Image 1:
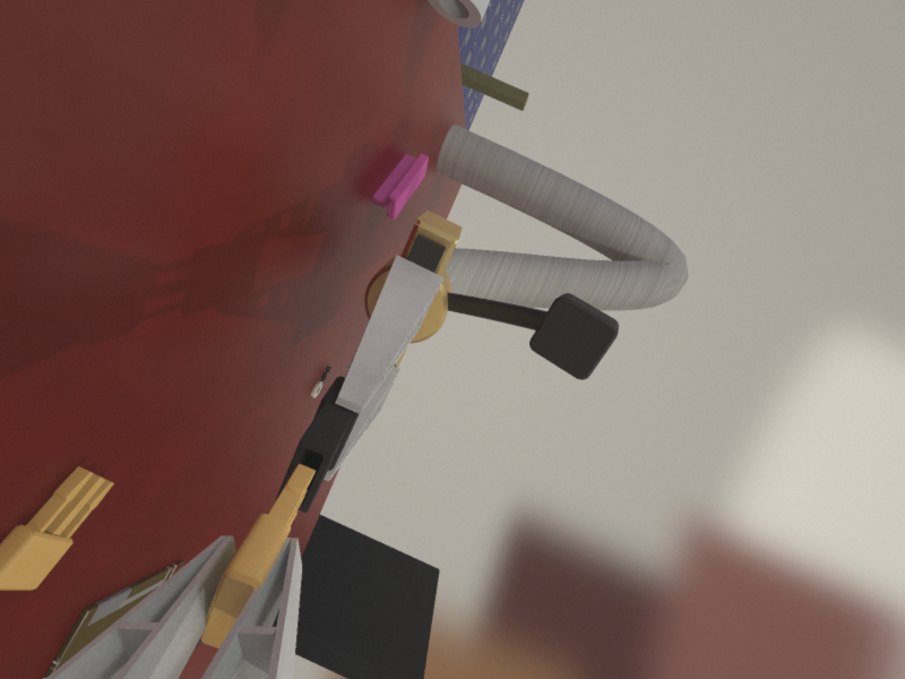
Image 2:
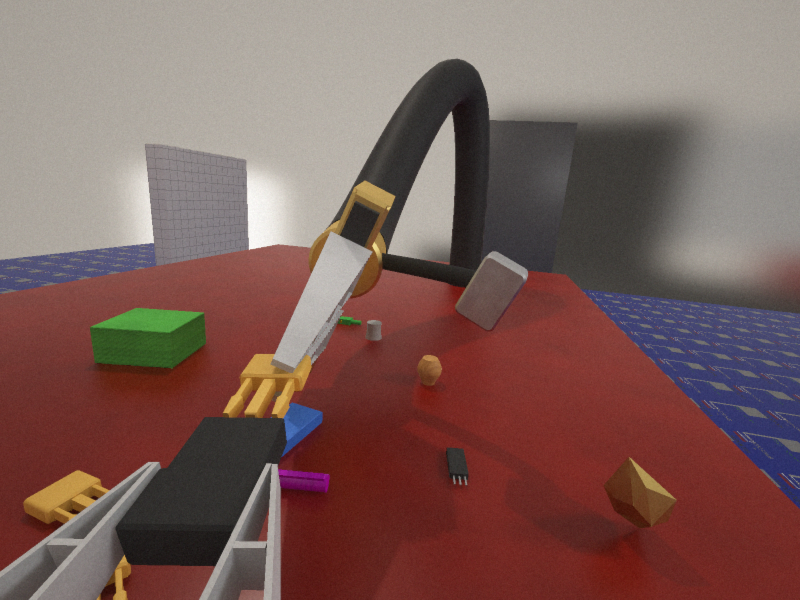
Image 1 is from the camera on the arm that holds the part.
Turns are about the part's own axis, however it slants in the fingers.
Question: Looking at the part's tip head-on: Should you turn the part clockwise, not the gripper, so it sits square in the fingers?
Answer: yes

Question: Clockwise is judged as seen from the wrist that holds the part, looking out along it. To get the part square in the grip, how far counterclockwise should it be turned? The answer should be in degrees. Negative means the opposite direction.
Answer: 25.8

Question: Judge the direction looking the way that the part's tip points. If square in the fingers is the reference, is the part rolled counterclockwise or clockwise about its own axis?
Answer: clockwise
